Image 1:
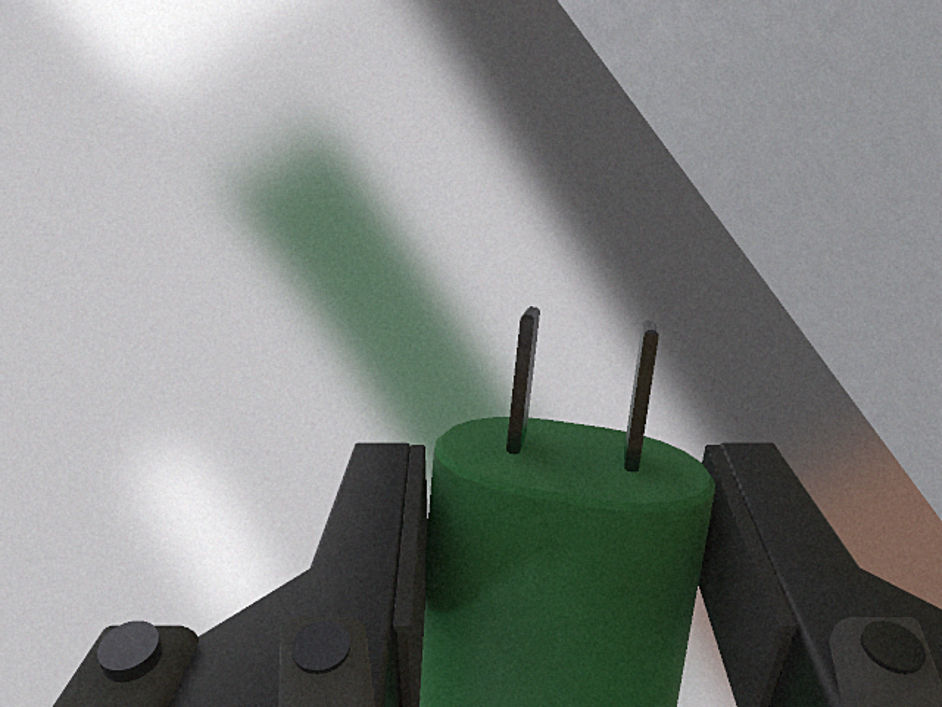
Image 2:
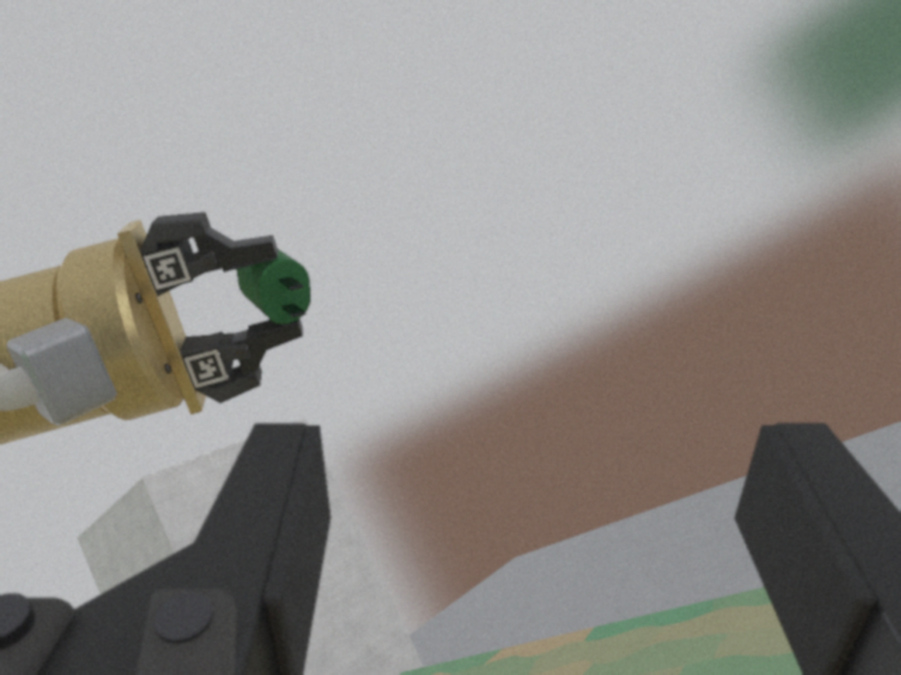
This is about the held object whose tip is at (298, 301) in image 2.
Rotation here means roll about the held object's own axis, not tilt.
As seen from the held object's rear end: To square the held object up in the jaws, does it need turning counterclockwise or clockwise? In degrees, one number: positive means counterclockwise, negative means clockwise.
-11

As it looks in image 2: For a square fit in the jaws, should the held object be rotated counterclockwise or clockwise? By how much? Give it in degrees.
counterclockwise, 11°

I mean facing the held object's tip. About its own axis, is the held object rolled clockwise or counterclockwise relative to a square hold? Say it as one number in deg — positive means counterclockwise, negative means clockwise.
-11

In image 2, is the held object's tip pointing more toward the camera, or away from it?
toward

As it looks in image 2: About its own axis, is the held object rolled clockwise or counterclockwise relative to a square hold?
clockwise
